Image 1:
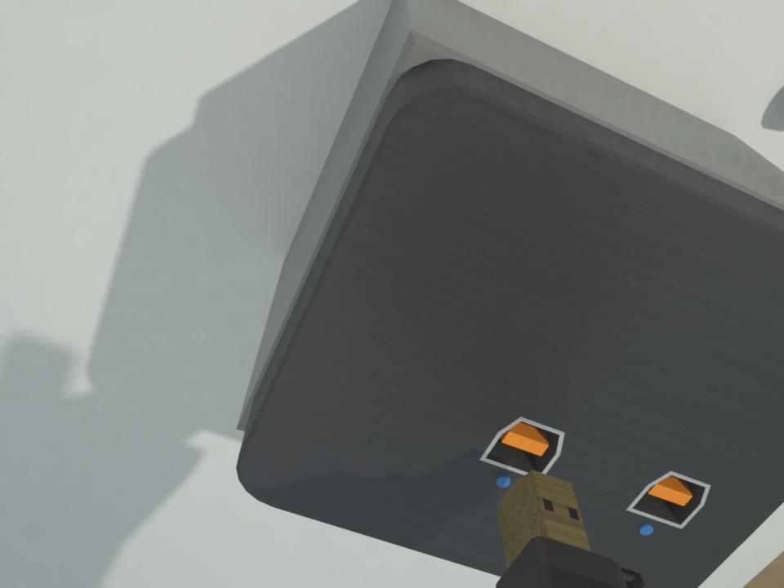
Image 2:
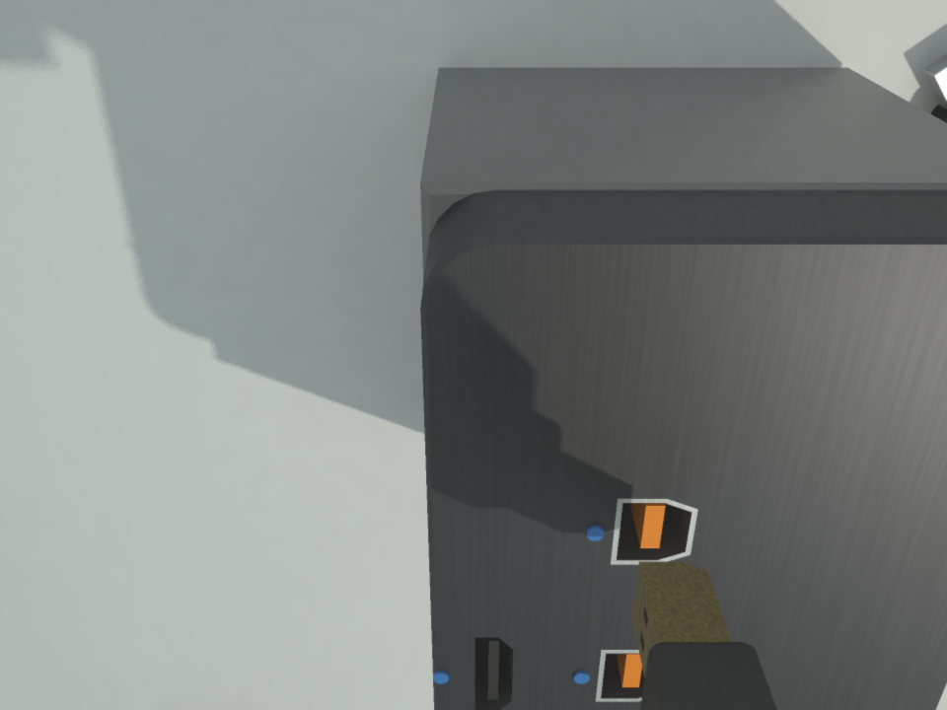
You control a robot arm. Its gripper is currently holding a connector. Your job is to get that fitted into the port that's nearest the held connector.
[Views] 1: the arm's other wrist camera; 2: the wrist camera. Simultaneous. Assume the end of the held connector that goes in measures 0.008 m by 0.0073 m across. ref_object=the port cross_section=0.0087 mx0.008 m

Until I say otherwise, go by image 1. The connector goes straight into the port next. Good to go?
Yes. It's lined up and straight, so guide it straight in.
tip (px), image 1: (537, 494)
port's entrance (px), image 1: (526, 447)
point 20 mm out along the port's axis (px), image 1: (554, 567)
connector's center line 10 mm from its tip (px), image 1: (552, 557)
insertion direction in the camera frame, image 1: [0.00, -0.50, 0.87]
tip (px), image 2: (669, 587)
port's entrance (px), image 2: (654, 532)
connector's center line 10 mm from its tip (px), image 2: (689, 664)
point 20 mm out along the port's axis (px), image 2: (692, 675)
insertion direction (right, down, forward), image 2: [0.00, -0.50, 0.87]
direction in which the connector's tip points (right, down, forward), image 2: [0.00, -0.50, 0.87]
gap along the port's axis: 9 mm
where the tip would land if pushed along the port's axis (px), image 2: (654, 532)
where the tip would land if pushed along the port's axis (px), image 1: (526, 447)
